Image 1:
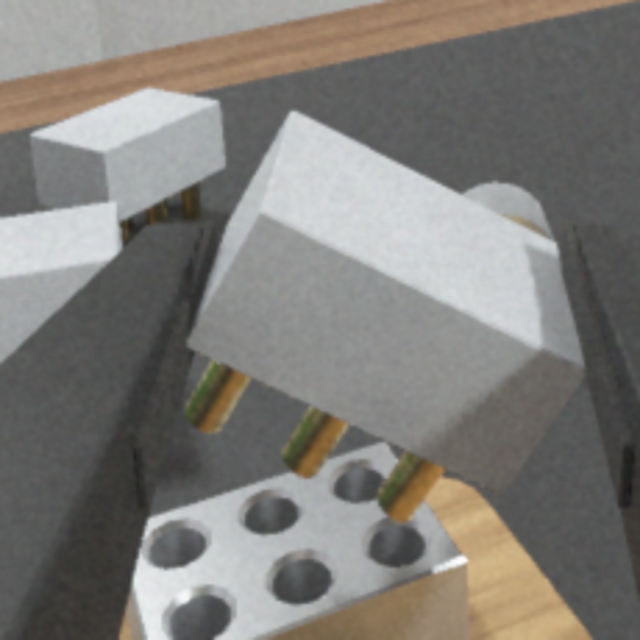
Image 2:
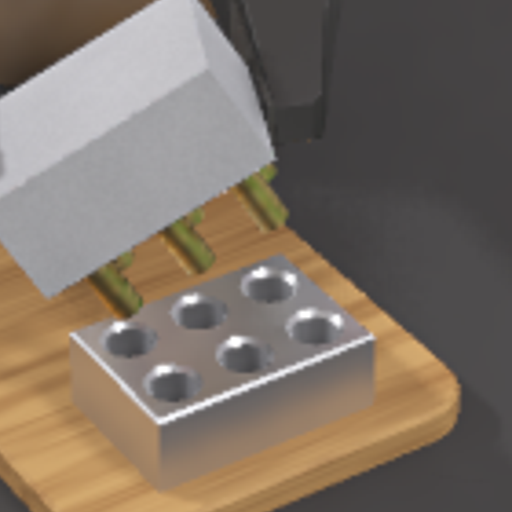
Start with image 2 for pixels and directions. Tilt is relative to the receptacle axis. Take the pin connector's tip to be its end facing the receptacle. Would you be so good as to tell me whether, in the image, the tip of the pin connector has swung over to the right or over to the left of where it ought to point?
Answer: It has swung 32° over to the right.

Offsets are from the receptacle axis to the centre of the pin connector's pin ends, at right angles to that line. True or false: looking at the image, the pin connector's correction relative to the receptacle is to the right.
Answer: True

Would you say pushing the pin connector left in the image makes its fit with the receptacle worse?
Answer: Yes

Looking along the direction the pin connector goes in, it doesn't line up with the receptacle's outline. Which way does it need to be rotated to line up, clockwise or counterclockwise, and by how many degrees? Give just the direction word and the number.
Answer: counterclockwise 24

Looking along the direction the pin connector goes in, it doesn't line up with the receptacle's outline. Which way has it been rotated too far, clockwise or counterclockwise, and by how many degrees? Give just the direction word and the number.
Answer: clockwise 24

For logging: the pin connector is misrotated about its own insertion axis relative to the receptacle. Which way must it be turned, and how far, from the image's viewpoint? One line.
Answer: counterclockwise 24 degrees
